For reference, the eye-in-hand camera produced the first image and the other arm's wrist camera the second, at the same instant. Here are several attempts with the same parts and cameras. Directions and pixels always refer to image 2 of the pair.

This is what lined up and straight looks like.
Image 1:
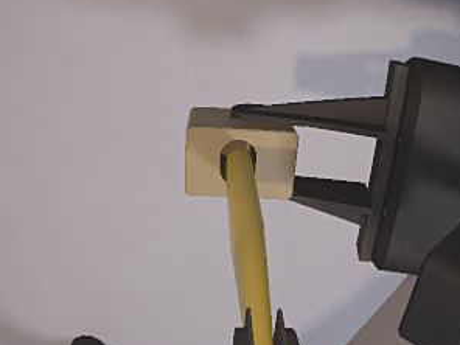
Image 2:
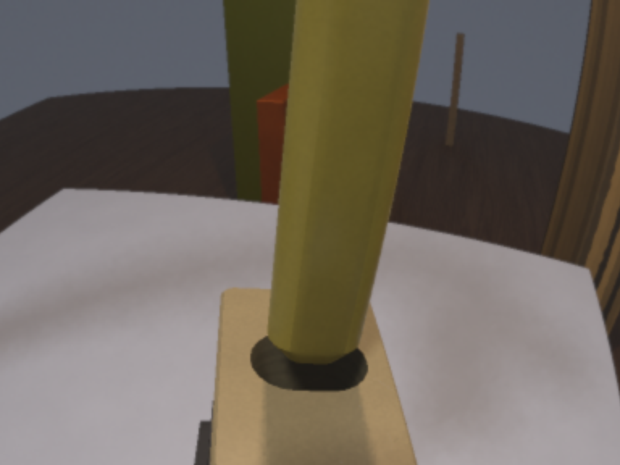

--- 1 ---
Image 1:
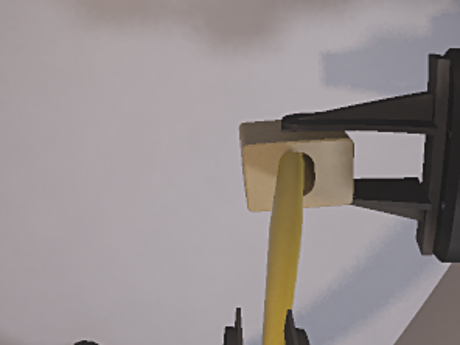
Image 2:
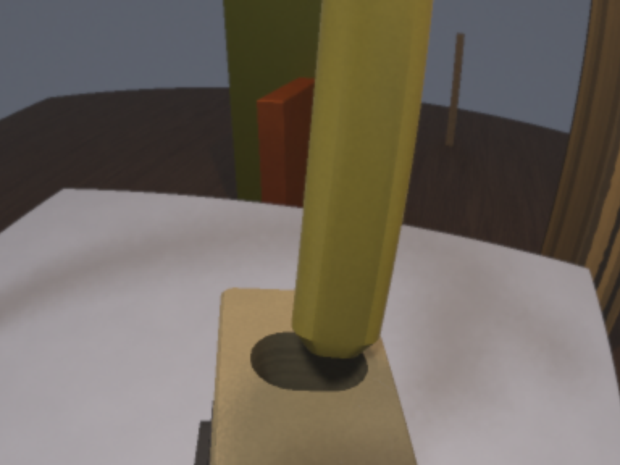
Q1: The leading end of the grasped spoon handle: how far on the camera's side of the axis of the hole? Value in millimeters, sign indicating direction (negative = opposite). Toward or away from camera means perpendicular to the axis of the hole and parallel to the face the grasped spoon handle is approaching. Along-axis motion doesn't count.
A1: -3.5
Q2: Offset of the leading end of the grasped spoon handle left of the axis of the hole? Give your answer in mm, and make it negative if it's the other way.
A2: -3.7
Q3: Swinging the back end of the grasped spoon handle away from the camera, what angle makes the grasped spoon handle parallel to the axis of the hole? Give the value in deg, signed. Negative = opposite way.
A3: -9.5
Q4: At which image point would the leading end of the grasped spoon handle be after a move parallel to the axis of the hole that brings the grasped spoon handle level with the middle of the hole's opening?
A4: (332, 351)
